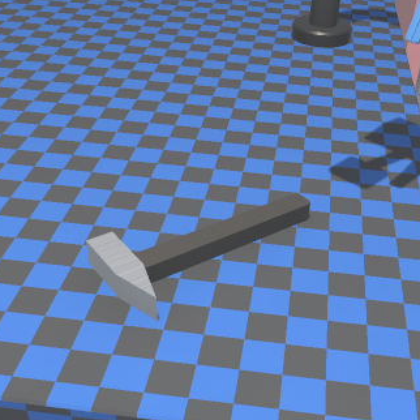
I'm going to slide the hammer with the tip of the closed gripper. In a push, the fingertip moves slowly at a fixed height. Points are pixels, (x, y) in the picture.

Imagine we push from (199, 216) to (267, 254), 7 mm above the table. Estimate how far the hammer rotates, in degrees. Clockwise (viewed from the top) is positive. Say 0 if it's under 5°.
26
